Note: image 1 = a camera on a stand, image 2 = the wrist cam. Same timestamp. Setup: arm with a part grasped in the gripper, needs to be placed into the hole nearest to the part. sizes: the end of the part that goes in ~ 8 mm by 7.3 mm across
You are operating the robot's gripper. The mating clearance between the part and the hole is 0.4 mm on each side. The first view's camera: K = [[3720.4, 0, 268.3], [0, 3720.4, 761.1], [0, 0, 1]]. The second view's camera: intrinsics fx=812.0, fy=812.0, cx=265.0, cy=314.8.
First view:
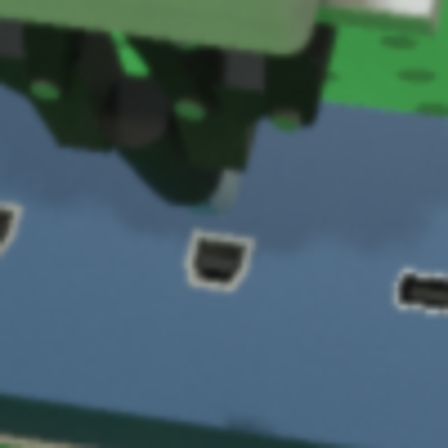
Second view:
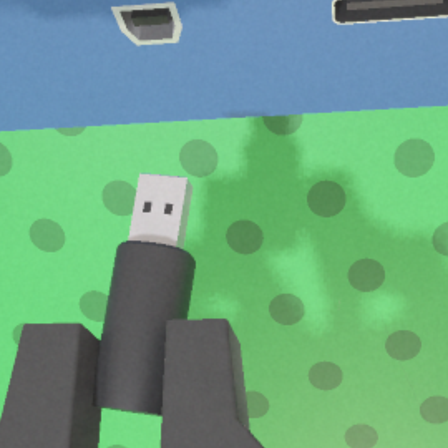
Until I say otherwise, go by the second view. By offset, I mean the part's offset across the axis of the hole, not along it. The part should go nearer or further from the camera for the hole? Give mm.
Nearer, 0.8 mm.
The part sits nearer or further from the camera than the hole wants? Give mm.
Further, 0.8 mm.
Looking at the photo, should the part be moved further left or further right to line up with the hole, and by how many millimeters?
Further left, 5.0 mm
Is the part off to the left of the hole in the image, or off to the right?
It's off to the right.
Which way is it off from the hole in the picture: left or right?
Right
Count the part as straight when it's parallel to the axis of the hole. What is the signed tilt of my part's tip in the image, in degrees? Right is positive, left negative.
6°
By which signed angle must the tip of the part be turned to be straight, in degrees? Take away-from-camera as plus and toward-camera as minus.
+11°
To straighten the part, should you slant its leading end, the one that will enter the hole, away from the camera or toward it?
away
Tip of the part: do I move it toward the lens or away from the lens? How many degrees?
Away from the lens, 11°
